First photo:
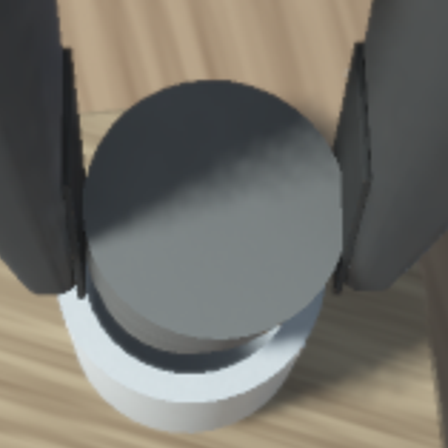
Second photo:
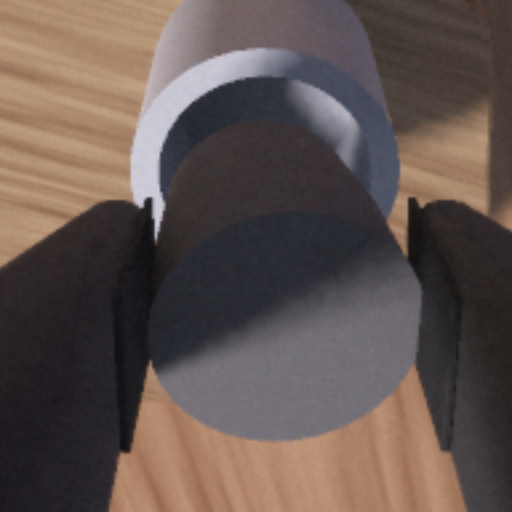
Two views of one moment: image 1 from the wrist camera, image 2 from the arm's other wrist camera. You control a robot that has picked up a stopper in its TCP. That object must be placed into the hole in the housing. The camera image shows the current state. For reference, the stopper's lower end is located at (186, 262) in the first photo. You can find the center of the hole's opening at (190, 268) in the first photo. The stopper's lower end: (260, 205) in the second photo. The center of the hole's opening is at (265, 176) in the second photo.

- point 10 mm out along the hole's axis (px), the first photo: (191, 251)
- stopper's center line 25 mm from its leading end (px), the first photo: (213, 212)
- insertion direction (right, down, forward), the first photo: [0.04, 0.16, 0.99]
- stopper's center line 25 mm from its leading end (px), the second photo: (285, 323)
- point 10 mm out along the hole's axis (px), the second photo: (265, 214)
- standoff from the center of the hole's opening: 7 mm
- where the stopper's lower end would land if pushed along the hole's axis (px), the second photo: (260, 180)
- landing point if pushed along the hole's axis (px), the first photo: (185, 273)
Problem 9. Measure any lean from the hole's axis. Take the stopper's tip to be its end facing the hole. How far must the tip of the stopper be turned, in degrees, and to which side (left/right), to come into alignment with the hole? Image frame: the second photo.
6 degrees, right
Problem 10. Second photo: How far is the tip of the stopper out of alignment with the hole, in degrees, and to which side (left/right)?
6 degrees, left
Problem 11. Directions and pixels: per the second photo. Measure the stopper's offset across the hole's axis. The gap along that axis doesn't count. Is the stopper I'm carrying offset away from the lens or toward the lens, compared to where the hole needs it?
It's offset away from the lens.
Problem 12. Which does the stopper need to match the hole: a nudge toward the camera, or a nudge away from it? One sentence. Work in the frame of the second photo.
It needs a nudge toward the camera.
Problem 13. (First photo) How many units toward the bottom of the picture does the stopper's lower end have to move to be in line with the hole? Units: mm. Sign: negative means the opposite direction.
-1
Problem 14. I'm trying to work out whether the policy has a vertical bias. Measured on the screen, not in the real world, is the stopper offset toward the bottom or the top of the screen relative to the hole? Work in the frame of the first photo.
Bottom
